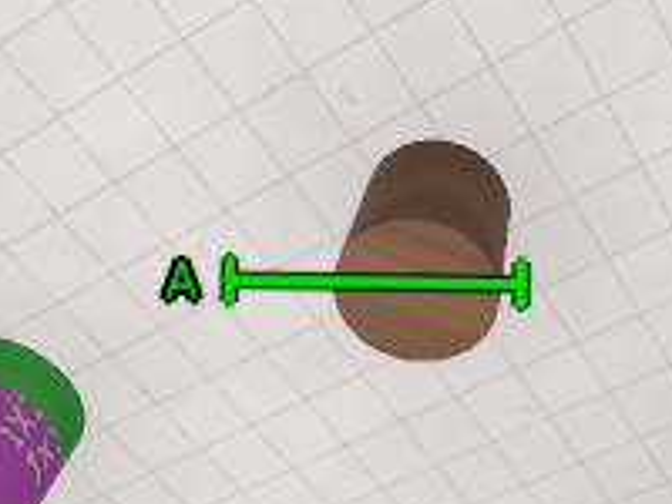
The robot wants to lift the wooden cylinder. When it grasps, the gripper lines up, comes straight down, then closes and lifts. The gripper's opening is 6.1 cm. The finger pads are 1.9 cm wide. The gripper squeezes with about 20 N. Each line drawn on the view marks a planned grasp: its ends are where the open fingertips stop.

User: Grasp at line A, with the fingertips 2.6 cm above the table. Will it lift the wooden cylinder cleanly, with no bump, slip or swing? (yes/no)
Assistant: yes
